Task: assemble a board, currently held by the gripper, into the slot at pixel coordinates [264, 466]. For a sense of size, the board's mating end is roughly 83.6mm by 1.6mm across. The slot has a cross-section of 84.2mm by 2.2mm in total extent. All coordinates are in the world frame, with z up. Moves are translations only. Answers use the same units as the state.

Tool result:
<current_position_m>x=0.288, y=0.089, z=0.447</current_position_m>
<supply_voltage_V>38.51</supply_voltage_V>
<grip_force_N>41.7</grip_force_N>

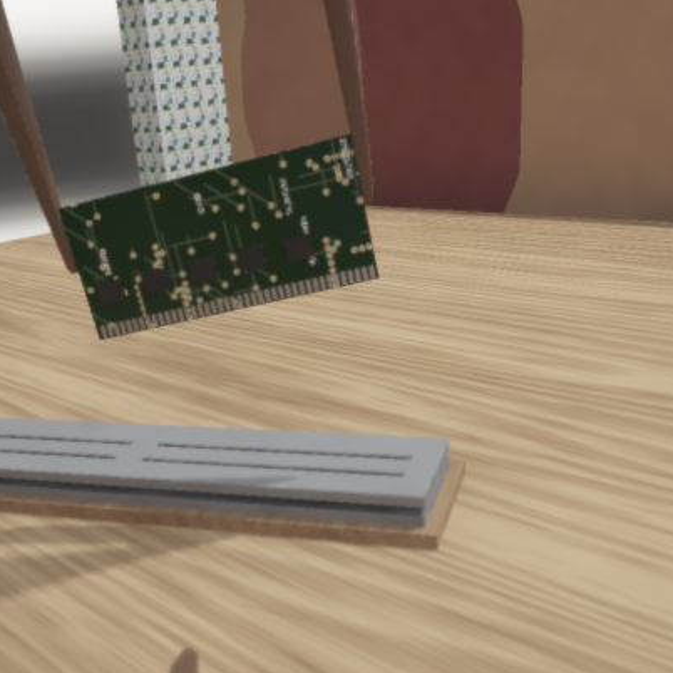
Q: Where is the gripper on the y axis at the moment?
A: 0.089 m

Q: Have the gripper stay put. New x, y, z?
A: x=0.288, y=0.089, z=0.447
